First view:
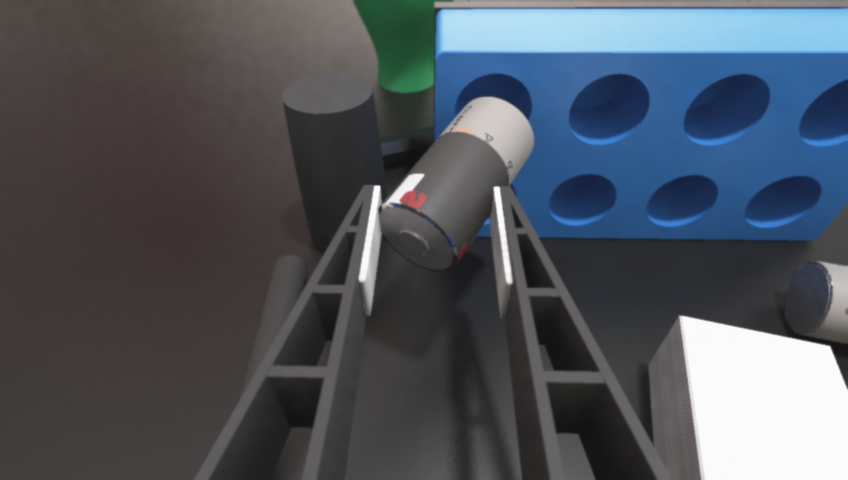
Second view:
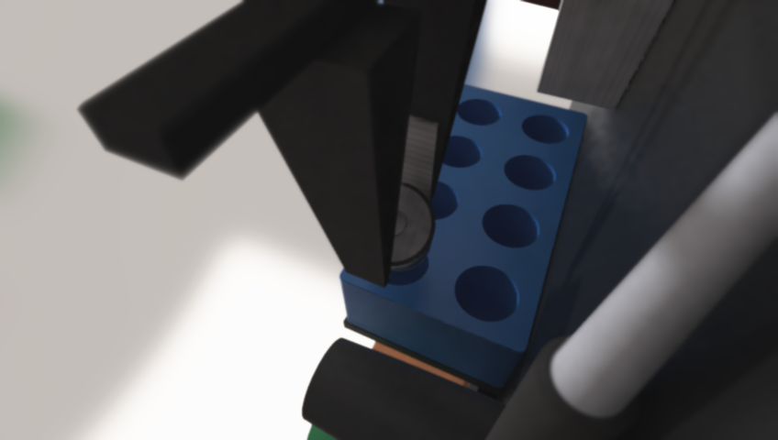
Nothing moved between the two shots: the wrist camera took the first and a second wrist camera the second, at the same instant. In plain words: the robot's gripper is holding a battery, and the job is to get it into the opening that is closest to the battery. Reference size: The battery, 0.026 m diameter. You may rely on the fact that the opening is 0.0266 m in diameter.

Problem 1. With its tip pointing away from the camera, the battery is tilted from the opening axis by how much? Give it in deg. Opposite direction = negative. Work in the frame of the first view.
-2
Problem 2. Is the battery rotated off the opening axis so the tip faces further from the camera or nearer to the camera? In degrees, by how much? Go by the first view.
Nearer, 2 deg
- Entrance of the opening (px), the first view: [492, 110]
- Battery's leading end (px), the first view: [496, 132]
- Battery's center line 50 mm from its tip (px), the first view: [414, 240]
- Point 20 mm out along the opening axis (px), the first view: [498, 142]
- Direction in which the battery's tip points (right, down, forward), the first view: [0.52, -0.70, 0.50]
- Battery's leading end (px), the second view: [399, 240]
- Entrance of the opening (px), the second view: [399, 259]
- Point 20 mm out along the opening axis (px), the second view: [400, 231]
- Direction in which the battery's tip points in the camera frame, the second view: [0.07, 0.15, 0.99]
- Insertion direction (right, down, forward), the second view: [0.00, 0.64, 0.77]
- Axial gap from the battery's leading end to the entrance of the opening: 14 mm
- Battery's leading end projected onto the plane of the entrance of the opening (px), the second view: [399, 259]
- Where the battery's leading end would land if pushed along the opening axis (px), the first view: [492, 110]
